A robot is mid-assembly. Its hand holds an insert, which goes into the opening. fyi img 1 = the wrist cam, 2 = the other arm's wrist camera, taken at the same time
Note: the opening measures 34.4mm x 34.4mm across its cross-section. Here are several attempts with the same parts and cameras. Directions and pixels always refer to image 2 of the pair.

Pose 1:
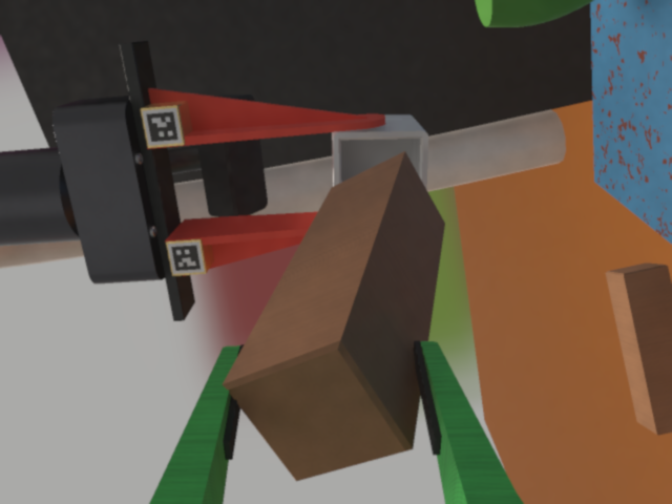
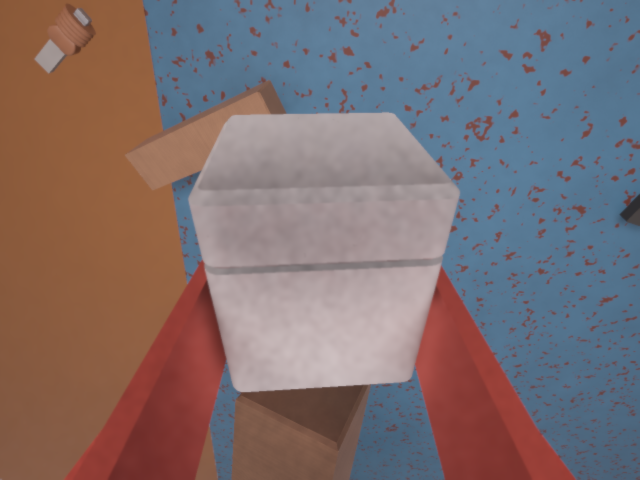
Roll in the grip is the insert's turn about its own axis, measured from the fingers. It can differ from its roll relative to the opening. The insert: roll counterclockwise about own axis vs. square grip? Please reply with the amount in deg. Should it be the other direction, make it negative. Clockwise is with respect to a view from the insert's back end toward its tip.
+30
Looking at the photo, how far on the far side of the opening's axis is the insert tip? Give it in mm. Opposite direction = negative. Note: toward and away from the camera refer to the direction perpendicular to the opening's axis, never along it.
0

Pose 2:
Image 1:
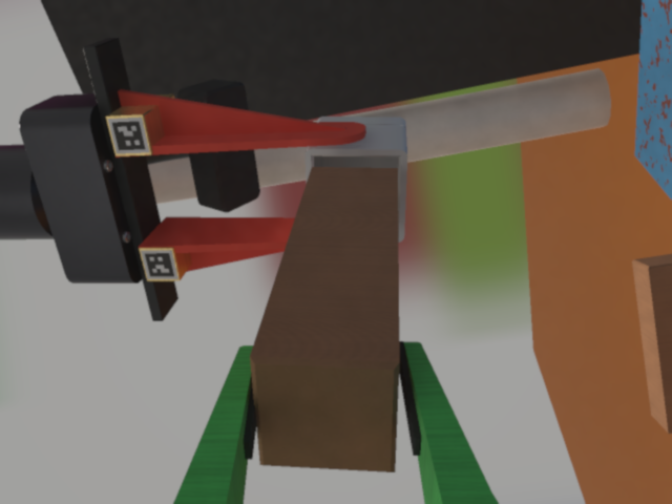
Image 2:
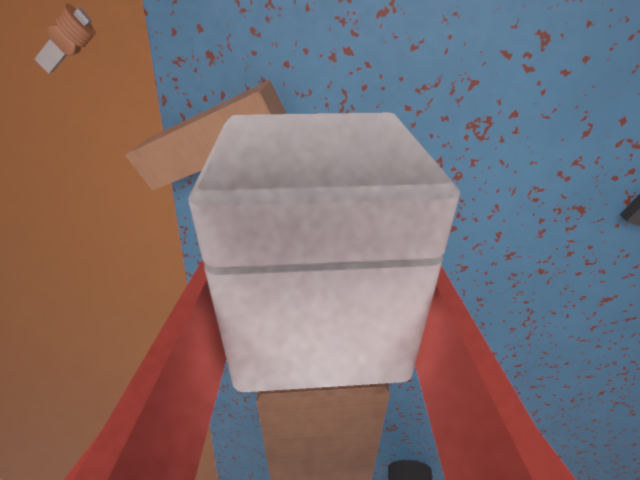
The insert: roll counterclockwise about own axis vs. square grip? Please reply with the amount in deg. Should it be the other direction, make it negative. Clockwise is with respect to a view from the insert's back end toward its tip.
0
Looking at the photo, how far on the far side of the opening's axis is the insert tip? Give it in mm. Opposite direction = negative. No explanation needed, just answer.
0

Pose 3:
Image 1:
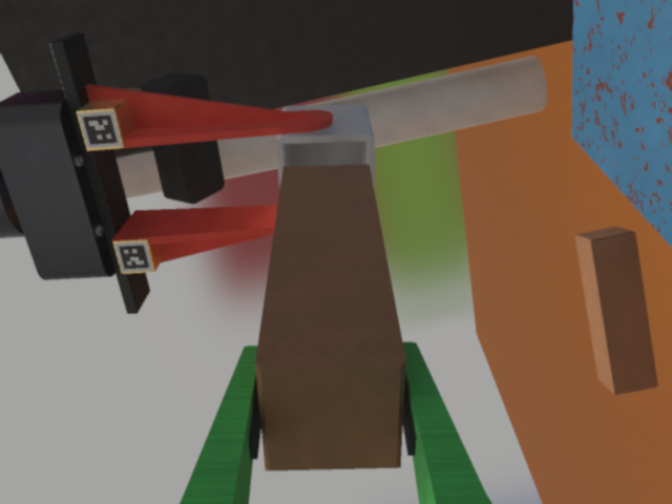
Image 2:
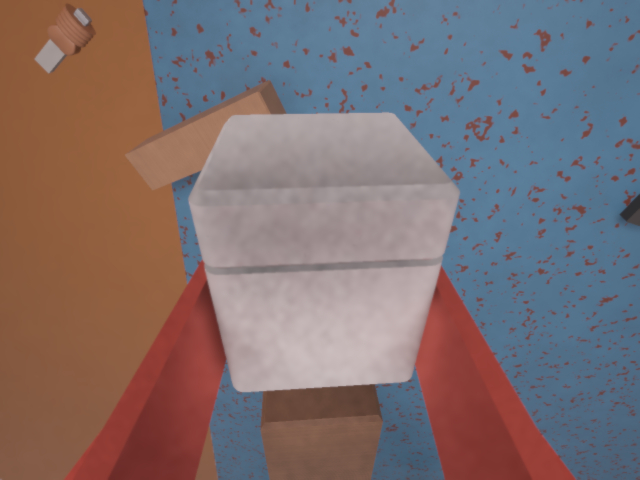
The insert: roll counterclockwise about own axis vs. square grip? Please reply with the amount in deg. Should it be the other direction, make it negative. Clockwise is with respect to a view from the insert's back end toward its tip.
0
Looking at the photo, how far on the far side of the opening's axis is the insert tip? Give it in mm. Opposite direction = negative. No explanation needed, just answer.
0

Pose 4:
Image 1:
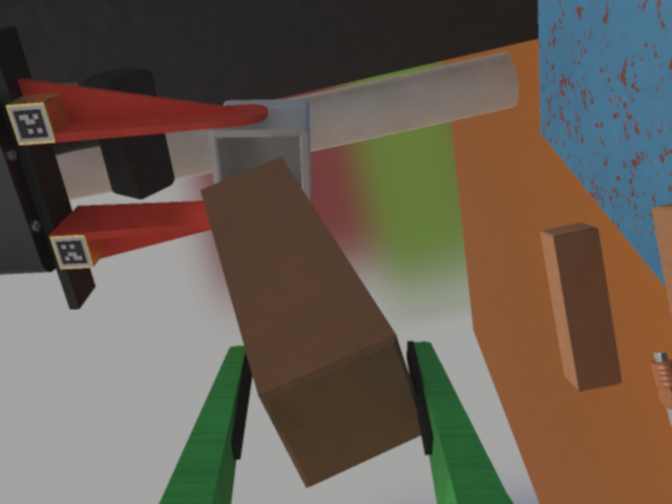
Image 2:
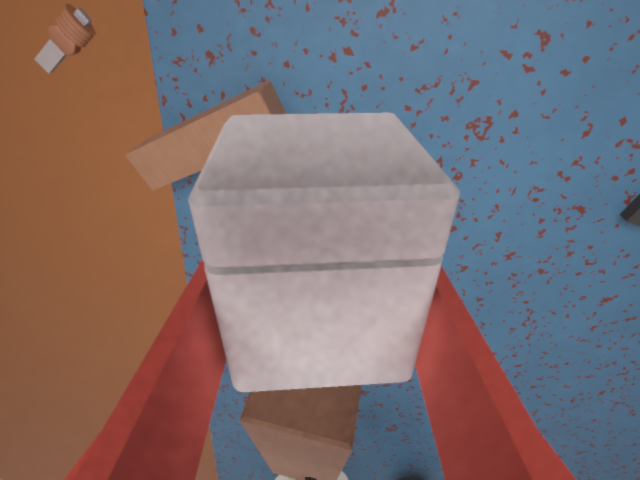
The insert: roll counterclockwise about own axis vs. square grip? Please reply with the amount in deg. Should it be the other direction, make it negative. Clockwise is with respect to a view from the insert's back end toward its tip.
+17
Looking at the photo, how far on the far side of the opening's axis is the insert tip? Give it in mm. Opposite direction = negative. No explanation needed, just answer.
0
